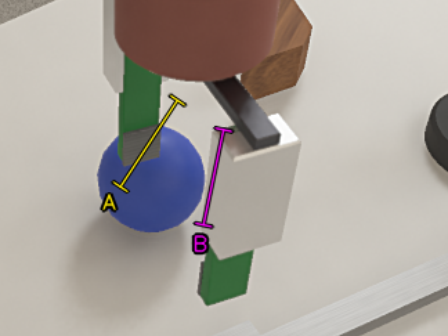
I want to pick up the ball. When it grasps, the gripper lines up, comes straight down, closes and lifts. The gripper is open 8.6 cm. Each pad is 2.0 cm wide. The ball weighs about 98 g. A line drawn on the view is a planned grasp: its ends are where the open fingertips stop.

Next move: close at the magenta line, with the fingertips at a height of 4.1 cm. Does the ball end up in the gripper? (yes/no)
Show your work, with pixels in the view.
Open fingertips: [203, 224] and [223, 129]
Way in: clear.
The fingers overlap it by 1.1 cm from their tips.
They only catch its edge, so the first finger pushes it aside.
Answer: no
